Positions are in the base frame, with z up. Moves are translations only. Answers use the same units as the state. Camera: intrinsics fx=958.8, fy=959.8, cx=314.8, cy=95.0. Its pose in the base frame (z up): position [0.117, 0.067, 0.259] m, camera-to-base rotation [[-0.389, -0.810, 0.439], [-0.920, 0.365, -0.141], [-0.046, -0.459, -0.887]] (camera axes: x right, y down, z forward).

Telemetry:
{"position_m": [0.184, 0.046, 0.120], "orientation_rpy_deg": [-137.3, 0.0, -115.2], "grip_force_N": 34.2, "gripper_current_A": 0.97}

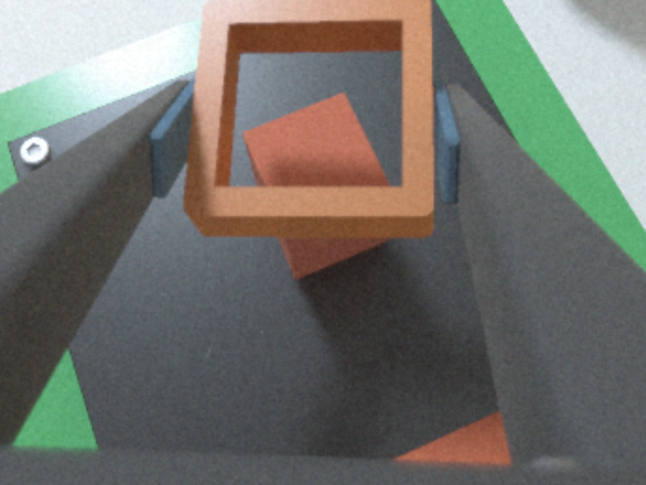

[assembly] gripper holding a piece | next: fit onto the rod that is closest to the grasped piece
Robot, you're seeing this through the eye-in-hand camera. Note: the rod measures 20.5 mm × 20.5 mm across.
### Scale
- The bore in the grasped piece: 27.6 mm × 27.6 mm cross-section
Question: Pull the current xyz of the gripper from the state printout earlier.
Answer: [0.184, 0.046, 0.120]
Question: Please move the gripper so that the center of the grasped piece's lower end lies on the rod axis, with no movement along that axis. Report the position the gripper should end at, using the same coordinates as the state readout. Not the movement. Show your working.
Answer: Now at [0.184, 0.046, 0.120]
Move by [0.004, 0.000, 0.000]
x: 0.184 + 0.004 = 0.188
y: 0.046 + 0.000 = 0.046
z: 0.120 + 0.000 = 0.120
Answer: [0.188, 0.046, 0.120]
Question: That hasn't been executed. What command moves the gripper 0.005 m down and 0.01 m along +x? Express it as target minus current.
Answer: [0.010, 0.000, -0.005]
